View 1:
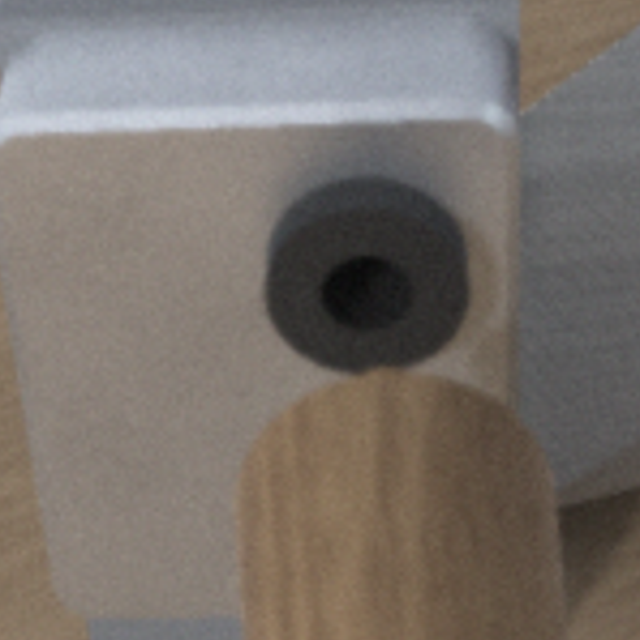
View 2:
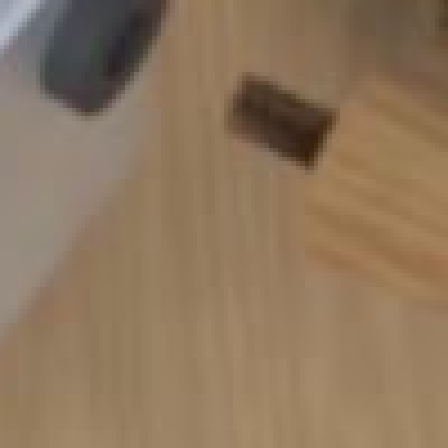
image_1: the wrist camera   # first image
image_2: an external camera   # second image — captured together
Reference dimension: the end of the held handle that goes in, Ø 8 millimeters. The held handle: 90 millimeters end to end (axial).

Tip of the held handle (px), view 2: (236, 100)
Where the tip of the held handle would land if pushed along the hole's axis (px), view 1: (384, 306)
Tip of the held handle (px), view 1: (386, 401)
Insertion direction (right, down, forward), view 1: [0.03, -0.50, 0.86]
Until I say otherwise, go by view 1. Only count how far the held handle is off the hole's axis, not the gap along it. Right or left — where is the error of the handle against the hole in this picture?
Right
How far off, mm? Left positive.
-1.8 mm
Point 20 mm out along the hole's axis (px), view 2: (263, 123)
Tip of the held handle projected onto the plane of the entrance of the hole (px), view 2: (133, 41)
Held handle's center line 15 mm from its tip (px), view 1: (393, 497)
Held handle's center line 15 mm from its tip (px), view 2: (344, 151)
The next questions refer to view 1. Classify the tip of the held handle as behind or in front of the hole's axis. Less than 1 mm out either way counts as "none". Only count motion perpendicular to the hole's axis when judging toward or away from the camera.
Behind
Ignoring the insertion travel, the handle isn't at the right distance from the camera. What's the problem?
It's too far from the camera.
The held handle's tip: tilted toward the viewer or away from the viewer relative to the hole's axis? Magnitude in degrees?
5° away
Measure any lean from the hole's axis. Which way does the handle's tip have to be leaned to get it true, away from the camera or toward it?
Toward
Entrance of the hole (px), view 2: (125, 44)
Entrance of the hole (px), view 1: (366, 294)
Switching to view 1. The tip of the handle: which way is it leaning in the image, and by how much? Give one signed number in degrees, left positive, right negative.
2°
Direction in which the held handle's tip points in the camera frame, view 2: [-0.84, -0.36, 0.40]
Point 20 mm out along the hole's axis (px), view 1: (367, 422)
